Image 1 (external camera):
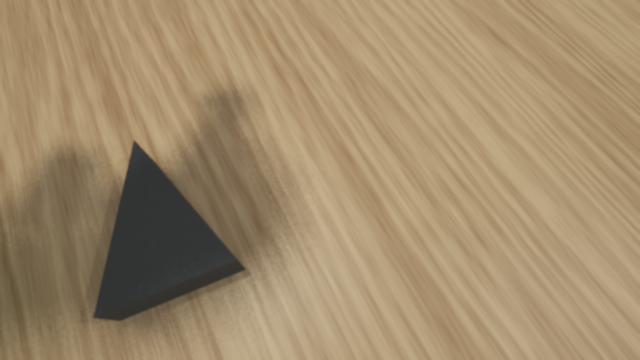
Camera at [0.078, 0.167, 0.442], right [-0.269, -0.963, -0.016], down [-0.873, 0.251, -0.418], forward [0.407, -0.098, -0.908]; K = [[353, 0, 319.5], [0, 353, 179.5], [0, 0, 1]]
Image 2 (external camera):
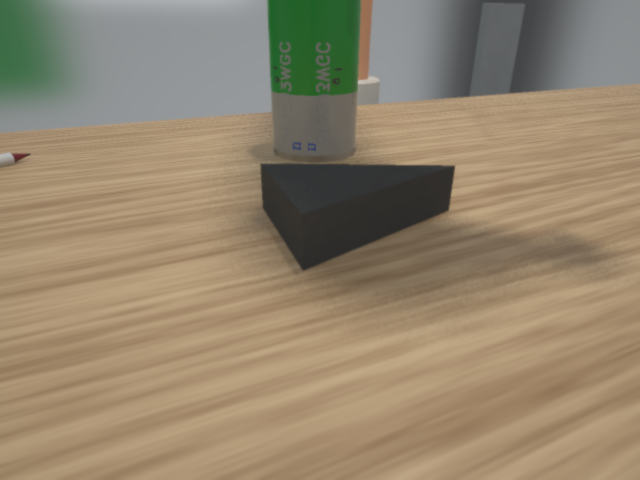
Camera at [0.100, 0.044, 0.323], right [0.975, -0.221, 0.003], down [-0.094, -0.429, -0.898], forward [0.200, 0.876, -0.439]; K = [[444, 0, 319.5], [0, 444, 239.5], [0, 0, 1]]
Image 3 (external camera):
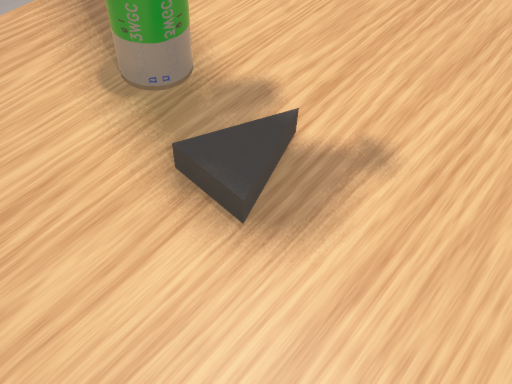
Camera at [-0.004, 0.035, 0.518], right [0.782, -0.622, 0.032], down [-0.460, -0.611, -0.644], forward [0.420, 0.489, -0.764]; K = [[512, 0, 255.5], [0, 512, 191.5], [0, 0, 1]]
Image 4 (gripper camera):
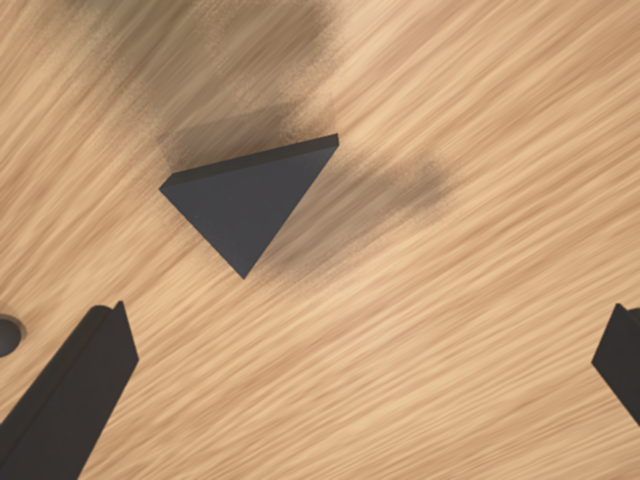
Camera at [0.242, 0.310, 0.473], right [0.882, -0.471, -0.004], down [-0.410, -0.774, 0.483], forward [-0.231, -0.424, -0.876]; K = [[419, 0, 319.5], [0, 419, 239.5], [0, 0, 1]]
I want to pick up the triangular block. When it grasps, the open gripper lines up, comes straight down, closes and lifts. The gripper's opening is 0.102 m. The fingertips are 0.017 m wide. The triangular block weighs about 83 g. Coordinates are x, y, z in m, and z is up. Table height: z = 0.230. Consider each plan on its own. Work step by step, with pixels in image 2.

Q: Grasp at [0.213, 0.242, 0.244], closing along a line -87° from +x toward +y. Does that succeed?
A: Open fingertips: [404, 166] and [509, 234]
Their height above the table: 0.014 m
Way in: clear.
The fingers overlap it by 0.012 m from their tips.
Width at the pads: 0.011 m
Once gripped, the pads press on it about 20° from head-on.
Weight: about 83 g
Center of mass: [341, 202], 0.056 m horizontally from the middle of where it's gripped
The pads can hold that.
Answer: Yes

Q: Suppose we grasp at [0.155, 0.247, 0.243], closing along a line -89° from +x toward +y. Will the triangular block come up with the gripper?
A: Open fingertips: [314, 169] and [371, 242]
Their height above the table: 0.013 m
Way in: clear.
The fingers overlap it by 0.013 m from their tips.
Width at the pads: 0.056 m
Once gripped, the pads press on it about 20° from head-on.
Weight: about 83 g
Center of mass: [341, 202], 0.001 m horizontally from the middle of where it's gripped
The pads can hold that.
Answer: Yes

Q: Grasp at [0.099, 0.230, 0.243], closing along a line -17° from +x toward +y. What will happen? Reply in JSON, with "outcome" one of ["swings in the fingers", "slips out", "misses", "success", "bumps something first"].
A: Open fingertips: [115, 219] and [339, 227]
Their height above the table: 0.013 m
Way in: a finger hits the triangular block at [342, 194].
Answer: {"outcome": "bumps something first"}

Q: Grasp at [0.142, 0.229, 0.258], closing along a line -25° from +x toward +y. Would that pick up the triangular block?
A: Open fingertips: [214, 176] and [436, 193]
Their height above the table: 0.028 m
Way in: clear.
Between the pads: nothing. They close 0.002 m short of it.
Answer: No

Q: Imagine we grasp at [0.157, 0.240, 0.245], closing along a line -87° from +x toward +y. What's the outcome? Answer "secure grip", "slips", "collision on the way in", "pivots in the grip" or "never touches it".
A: Open fingertips: [315, 170] and [385, 245]
Their height above the table: 0.015 m
Way in: clear.
The fingers overlap it by 0.011 m from their tips.
Width at the pads: 0.055 m
Once gripped, the pads press on it about 20° from head-on.
Weight: about 83 g
Center of mass: [341, 202], 0.000 m horizontally from the middle of where it's gripped
The pads can hold that.
Answer: secure grip
